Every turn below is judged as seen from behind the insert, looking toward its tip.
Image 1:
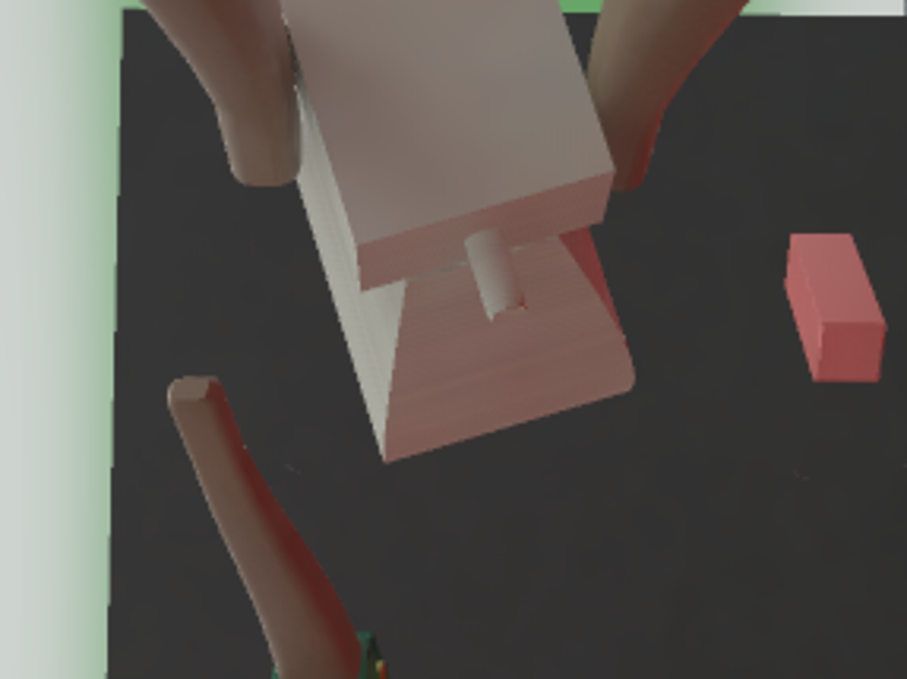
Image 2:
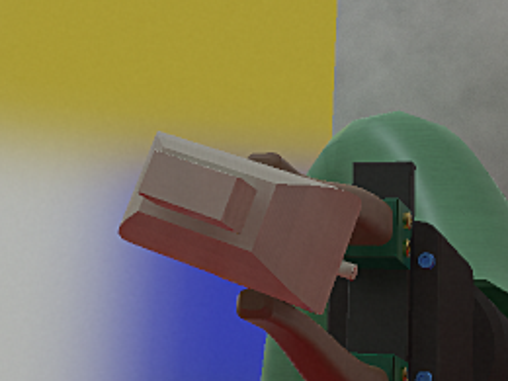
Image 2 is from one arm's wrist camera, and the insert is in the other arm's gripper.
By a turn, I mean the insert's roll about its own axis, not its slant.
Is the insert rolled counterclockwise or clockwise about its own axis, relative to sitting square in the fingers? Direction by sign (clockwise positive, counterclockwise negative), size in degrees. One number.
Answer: -18
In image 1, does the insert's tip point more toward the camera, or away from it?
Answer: away
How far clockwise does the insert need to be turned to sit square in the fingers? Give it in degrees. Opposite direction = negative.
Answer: 18
